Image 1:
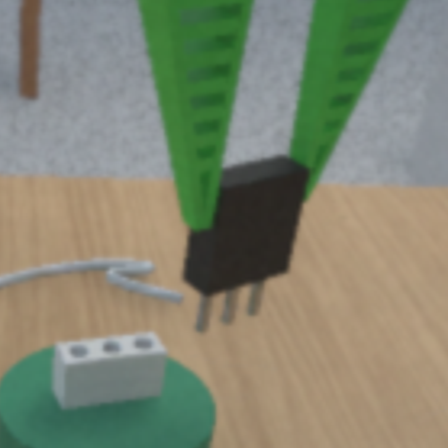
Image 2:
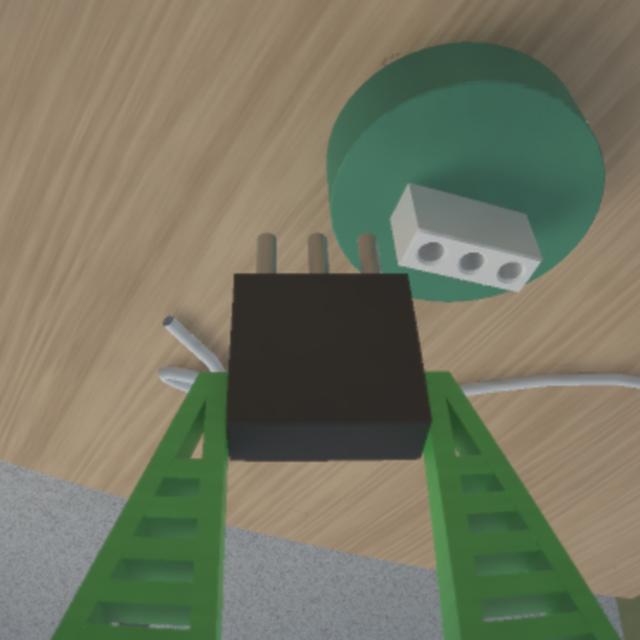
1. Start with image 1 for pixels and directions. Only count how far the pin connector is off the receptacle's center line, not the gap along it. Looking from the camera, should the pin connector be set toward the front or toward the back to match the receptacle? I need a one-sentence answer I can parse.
It should be set toward the front.

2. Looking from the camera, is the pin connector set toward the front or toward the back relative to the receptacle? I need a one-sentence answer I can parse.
It is set toward the back.

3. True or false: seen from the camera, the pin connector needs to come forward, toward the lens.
True

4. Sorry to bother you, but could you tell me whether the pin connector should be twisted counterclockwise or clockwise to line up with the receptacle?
Clockwise

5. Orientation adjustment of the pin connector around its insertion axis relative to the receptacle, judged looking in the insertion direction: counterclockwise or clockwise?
clockwise

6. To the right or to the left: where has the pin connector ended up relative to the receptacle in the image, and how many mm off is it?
To the right, 26 mm
